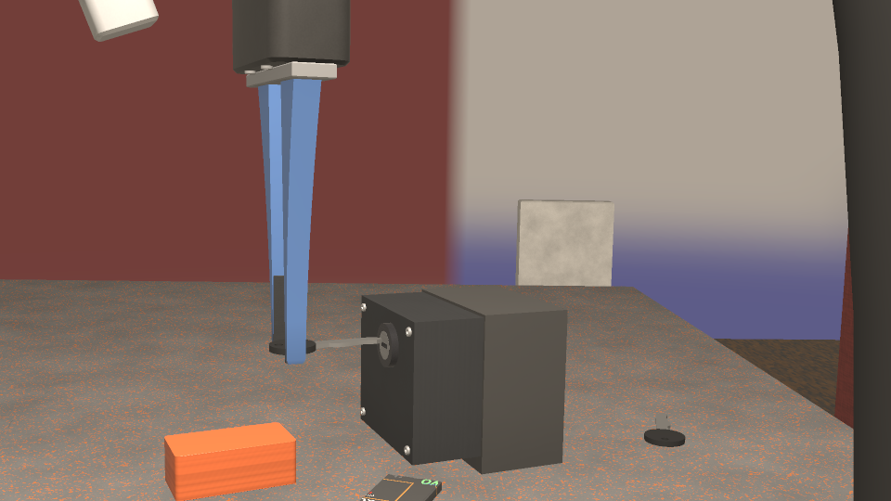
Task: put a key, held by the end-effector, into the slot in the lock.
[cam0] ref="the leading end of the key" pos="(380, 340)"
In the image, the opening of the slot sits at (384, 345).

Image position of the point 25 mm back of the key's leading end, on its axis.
(330, 343)
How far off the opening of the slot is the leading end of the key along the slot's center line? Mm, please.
2 mm
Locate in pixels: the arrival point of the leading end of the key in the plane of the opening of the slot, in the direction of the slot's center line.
(384, 339)
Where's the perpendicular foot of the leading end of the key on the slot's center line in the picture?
(380, 345)
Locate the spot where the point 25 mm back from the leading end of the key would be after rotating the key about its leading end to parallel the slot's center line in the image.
(330, 343)
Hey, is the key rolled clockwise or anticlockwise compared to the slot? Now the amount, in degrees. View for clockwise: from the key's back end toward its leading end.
Can't tell exactly from this view: probably between 15° clockwise and 14° anticlockwise. I'd look again from closer, or from another side.
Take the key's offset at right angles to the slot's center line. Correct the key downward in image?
Yes
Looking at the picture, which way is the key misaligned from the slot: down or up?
Up
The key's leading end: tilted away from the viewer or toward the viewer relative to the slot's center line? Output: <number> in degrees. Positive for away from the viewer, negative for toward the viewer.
0
